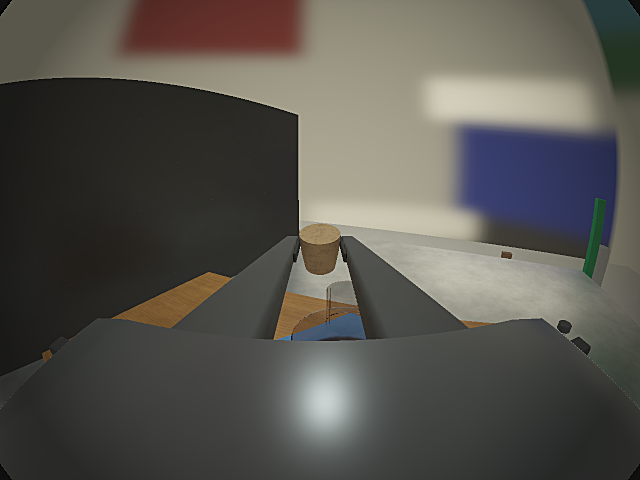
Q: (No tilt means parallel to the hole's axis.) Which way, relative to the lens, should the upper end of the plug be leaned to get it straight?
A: Away from the lens
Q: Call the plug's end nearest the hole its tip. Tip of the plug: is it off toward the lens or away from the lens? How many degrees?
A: Away from the lens, 17°
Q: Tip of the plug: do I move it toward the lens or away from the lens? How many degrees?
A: Toward the lens, 17°
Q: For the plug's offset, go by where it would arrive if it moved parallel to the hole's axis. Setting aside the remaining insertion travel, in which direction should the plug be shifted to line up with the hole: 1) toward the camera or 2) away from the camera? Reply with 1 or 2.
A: 1
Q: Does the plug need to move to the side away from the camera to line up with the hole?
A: No
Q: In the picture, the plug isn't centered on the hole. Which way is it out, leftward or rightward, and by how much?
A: Leftward, 18.5 mm
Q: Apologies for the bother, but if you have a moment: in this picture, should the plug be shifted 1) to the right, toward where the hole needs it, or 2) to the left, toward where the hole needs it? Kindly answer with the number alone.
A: 1
